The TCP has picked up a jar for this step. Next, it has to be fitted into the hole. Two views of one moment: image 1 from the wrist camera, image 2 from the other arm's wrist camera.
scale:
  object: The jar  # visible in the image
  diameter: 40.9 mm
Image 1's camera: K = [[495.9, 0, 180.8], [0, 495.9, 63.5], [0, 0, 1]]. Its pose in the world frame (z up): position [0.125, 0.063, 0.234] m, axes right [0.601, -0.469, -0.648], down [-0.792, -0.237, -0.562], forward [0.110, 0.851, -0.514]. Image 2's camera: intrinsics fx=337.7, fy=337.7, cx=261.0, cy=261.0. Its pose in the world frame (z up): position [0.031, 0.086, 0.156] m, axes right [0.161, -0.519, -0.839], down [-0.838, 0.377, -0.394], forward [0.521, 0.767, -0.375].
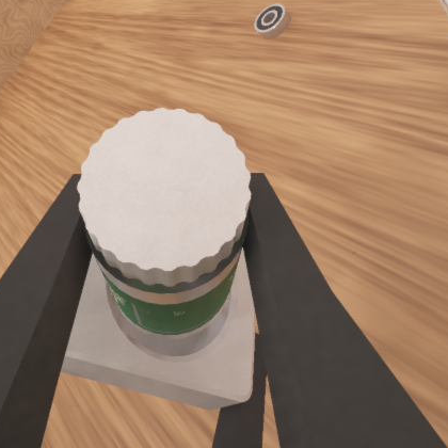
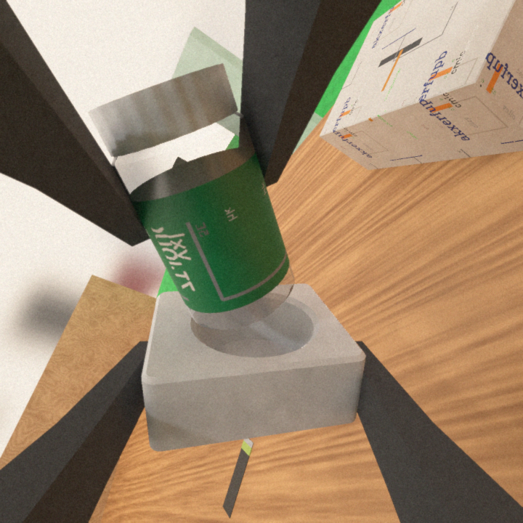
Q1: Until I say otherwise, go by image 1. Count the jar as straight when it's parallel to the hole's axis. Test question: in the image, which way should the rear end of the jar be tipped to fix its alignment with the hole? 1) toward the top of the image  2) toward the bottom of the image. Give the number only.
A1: 1

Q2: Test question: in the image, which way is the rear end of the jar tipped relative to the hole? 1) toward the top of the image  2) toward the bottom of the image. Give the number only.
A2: 2

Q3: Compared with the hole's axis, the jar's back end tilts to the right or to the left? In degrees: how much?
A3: Left, 21°

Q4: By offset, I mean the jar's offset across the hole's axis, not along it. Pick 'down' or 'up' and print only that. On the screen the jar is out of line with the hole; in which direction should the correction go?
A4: up

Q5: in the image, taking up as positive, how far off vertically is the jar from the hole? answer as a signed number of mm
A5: -0.7 mm

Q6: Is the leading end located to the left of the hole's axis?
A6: Yes

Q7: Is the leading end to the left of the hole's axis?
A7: Yes
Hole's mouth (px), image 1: [174, 281]
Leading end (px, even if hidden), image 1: [171, 272]
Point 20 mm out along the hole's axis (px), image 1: [195, 264]
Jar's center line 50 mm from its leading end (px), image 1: [167, 218]
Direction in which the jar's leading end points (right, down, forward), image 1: [0.01, 0.61, 0.79]
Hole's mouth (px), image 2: [255, 318]
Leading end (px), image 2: [243, 294]
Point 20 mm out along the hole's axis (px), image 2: [256, 271]
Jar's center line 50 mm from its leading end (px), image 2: [190, 168]
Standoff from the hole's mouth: 11.5 mm
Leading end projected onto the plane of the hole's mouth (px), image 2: [243, 321]
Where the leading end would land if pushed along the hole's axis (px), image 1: [160, 282]

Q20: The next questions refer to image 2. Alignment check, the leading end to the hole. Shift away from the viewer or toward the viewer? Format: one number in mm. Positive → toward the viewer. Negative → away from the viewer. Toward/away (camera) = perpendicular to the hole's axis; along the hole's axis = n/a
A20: -2.4

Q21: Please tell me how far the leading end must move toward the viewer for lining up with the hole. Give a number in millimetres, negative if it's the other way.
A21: -2.4

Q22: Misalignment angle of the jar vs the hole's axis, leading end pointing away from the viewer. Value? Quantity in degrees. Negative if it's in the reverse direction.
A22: +9

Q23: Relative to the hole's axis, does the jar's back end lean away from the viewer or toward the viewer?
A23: Toward
